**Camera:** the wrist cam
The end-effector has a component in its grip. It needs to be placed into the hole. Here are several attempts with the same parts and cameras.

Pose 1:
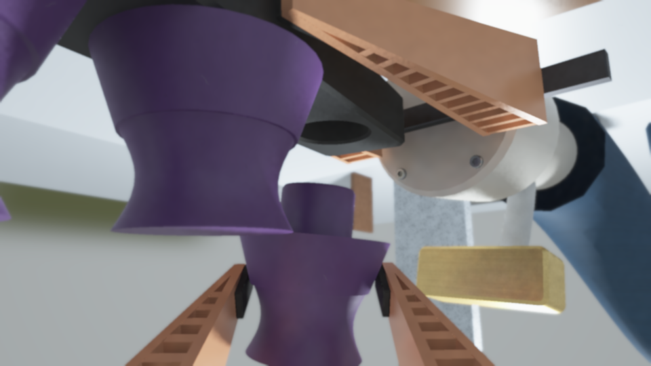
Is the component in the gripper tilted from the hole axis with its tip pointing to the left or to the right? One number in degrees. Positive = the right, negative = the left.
5
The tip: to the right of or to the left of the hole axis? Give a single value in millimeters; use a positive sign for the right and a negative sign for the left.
-4
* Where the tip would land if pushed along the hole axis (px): x=318, y=133
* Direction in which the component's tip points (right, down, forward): [0.09, -0.98, 0.18]

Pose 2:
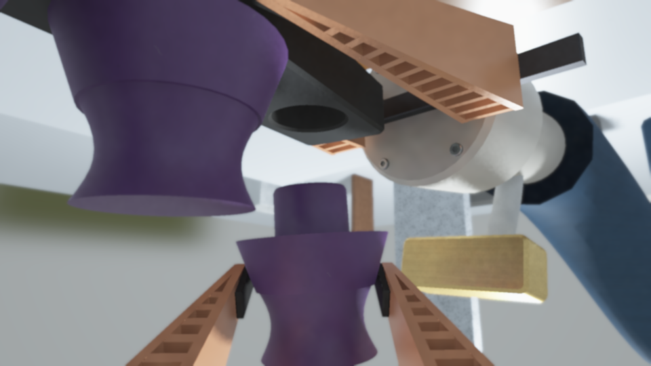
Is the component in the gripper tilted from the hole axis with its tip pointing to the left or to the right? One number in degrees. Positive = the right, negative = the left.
-3
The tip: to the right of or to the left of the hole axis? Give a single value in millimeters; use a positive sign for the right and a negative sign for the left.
0
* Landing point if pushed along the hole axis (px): x=309, y=120
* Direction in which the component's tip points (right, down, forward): [-0.07, -0.98, 0.18]

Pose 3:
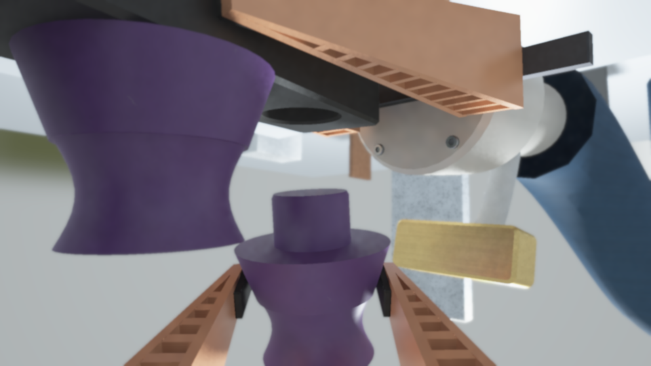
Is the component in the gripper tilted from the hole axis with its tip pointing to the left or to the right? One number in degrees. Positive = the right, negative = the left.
-3
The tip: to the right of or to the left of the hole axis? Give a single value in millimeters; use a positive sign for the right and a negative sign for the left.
3
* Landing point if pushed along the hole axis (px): x=309, y=113
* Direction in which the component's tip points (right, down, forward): [-0.05, -1.00, -0.07]

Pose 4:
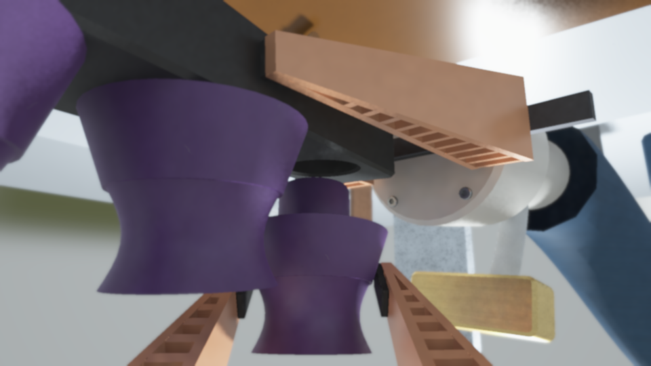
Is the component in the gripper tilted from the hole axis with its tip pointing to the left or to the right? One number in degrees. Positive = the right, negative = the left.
1
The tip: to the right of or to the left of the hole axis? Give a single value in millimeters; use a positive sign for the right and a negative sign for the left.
-2
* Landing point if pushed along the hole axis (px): x=314, y=169
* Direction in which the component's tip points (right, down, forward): [0.00, -0.93, 0.37]

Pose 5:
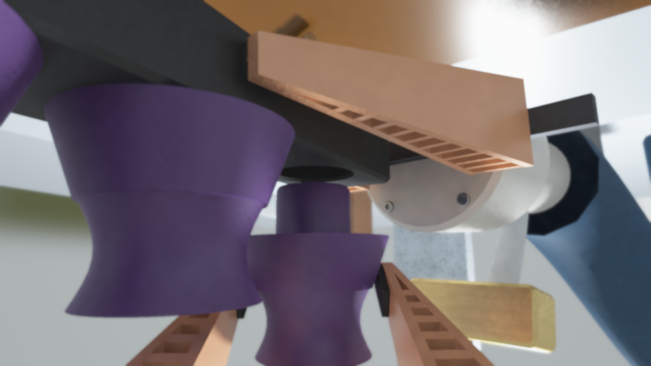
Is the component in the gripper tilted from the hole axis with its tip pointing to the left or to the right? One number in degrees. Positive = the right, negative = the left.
0
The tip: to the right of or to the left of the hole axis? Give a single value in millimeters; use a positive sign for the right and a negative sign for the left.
0
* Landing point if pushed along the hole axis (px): x=313, y=174
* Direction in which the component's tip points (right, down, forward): [-0.01, -0.98, 0.18]

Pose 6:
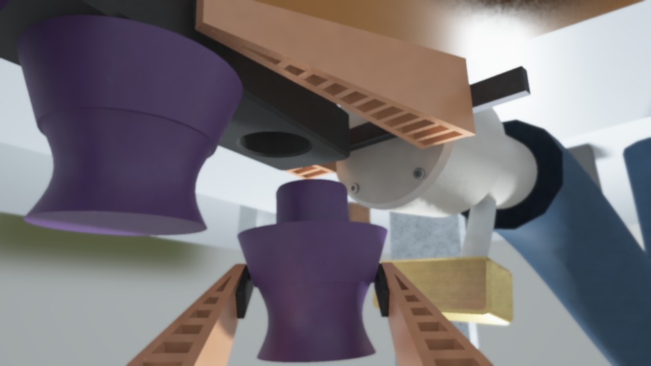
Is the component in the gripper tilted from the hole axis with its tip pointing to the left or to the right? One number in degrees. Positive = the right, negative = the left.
-1
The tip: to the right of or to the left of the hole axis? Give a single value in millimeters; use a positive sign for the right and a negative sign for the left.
13
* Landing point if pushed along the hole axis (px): x=311, y=141
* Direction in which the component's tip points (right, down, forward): [-0.04, -0.95, 0.30]

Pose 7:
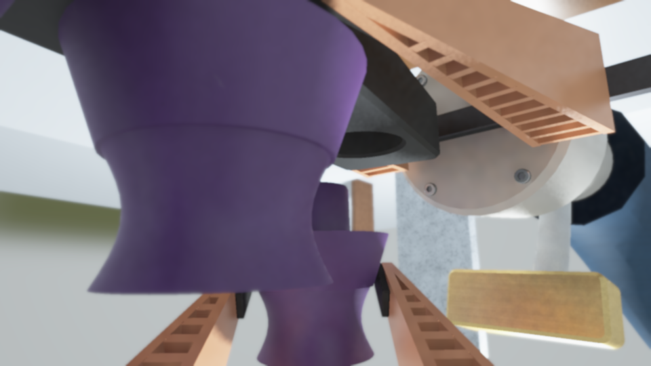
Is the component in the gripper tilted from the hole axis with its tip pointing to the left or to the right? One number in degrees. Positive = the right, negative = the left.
-1
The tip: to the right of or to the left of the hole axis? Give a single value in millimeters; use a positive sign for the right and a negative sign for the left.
-15
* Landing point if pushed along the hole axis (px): x=311, y=162
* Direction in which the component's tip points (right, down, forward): [-0.03, -0.98, 0.20]

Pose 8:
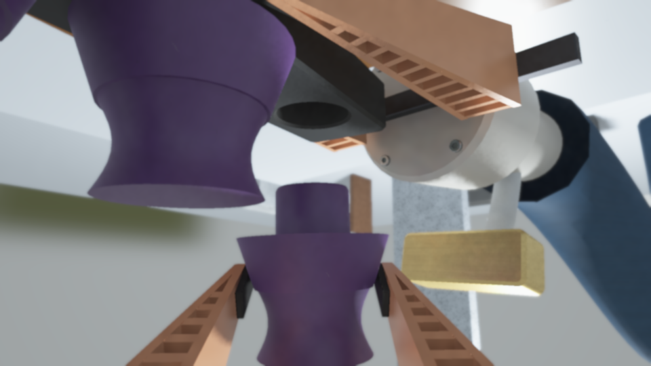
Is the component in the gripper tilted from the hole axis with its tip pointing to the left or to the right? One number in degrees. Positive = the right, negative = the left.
-1
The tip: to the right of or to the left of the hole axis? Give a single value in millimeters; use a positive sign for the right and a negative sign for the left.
0
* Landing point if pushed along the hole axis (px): x=311, y=113
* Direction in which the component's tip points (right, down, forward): [-0.03, -0.98, 0.18]
